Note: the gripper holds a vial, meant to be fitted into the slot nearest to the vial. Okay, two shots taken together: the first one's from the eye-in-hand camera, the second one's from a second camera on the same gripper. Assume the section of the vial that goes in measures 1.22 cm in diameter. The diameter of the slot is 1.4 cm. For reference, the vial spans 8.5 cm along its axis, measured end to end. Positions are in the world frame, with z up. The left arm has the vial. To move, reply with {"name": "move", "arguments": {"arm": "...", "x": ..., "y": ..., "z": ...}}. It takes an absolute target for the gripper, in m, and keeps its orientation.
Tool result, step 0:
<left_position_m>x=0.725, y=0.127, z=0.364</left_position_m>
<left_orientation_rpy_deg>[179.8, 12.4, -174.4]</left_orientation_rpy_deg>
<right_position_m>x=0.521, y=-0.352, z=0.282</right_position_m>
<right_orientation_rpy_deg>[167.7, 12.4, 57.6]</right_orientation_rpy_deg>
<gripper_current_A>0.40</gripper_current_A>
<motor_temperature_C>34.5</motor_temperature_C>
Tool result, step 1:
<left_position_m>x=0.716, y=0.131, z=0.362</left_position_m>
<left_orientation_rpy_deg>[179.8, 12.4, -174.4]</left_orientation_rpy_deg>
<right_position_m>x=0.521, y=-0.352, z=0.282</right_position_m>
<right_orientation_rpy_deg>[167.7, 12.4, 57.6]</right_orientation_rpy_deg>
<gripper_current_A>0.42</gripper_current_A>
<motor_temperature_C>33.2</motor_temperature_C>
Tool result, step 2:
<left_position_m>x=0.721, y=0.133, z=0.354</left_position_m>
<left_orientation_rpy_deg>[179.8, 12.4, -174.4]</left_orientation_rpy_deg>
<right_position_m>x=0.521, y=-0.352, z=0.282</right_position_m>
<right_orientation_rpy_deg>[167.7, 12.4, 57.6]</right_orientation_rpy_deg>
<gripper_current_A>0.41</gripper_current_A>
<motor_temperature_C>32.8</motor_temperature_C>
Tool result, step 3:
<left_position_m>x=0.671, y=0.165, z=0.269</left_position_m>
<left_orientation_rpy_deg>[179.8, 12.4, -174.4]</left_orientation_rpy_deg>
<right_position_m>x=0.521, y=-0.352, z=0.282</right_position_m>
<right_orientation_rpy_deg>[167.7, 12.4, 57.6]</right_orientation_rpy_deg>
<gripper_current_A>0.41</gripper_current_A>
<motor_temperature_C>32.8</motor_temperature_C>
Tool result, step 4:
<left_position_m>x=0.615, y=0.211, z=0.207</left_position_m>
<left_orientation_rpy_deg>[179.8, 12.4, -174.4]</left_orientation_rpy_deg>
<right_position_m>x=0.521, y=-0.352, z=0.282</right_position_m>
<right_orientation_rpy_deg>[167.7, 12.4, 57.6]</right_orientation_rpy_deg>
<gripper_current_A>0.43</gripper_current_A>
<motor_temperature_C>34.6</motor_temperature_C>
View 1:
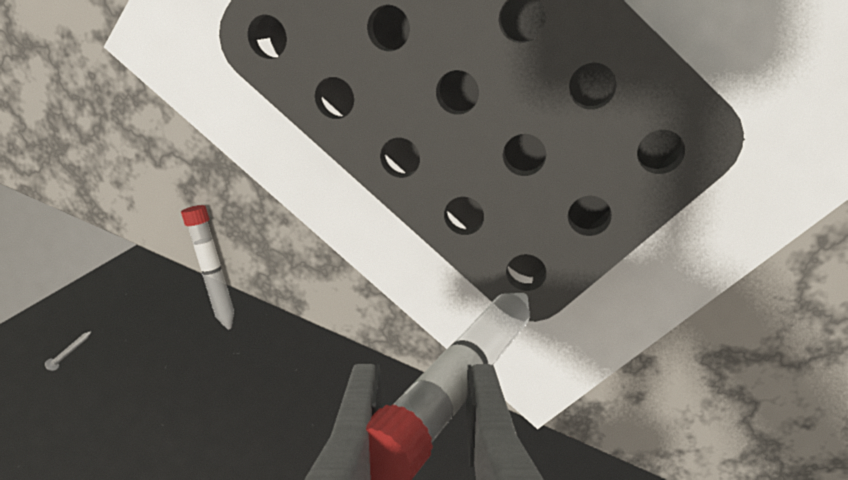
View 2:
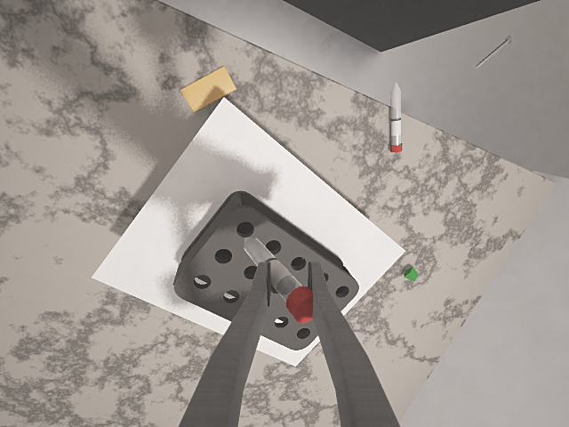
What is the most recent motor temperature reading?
34.6 C
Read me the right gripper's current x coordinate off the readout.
0.521 m
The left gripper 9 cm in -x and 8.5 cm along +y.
{"name": "move", "arguments": {"arm": "left", "x": 0.525, "y": 0.296, "z": 0.207}}
